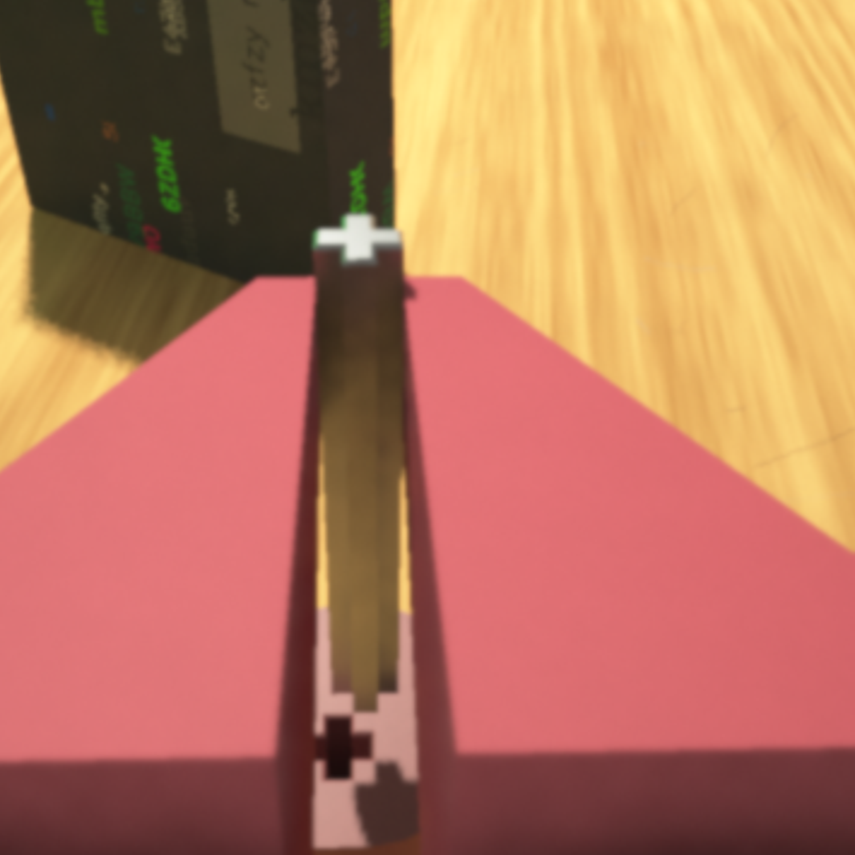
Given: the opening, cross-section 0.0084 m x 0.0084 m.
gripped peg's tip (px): [365, 685]
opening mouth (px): [338, 746]
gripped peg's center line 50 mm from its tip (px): [360, 361]
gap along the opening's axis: 10.1 mm
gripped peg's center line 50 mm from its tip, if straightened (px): [349, 369]
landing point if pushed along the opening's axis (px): [367, 733]

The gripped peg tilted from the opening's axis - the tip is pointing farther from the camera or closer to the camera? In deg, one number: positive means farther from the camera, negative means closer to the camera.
-1

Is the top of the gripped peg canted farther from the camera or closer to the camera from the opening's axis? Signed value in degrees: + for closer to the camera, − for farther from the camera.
-1

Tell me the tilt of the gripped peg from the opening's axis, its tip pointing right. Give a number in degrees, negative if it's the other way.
-1

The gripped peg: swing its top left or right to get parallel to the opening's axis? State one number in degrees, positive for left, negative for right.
1

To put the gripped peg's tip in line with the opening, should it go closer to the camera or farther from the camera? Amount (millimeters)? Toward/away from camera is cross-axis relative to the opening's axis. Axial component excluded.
closer, 1.5 mm

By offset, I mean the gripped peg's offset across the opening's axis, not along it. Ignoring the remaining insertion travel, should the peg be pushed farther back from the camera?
No.
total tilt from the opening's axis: 2°
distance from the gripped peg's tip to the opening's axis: 4.1 mm
